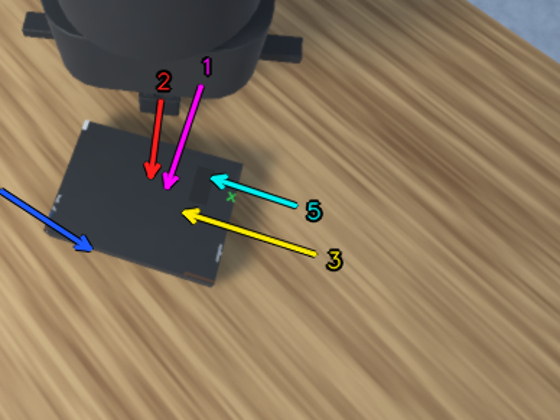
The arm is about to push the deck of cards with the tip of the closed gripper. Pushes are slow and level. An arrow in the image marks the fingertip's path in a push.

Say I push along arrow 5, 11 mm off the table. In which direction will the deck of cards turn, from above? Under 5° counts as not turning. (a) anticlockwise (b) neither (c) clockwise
a
